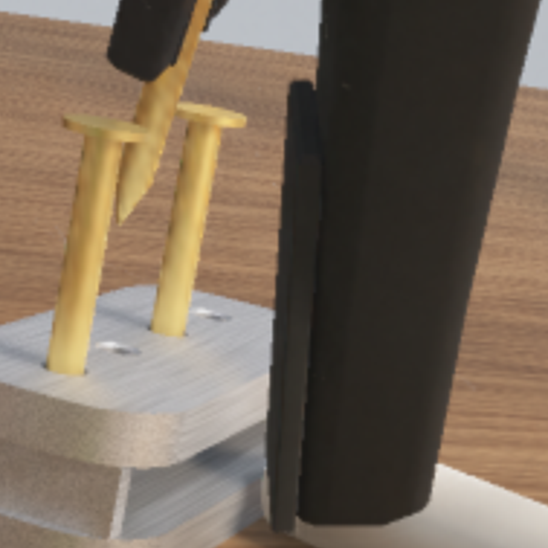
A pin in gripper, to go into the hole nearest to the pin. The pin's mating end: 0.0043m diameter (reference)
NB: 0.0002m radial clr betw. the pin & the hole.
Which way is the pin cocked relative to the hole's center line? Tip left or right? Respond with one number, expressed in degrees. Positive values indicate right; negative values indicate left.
-7

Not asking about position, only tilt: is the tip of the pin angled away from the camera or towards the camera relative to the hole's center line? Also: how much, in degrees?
Away, 25°

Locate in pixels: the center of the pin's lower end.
[118, 223]

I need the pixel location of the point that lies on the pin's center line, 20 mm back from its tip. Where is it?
[164, 81]

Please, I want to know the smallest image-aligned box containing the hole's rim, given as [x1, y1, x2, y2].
[98, 343, 138, 354]

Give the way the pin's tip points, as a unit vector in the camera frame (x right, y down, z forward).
[-0.25, 0.72, 0.65]

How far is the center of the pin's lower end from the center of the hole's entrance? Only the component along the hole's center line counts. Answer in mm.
14.3 mm

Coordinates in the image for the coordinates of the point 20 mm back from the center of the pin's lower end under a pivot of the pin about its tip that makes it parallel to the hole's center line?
[148, 53]

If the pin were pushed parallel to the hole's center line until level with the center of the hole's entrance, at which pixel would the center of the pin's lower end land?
[98, 339]
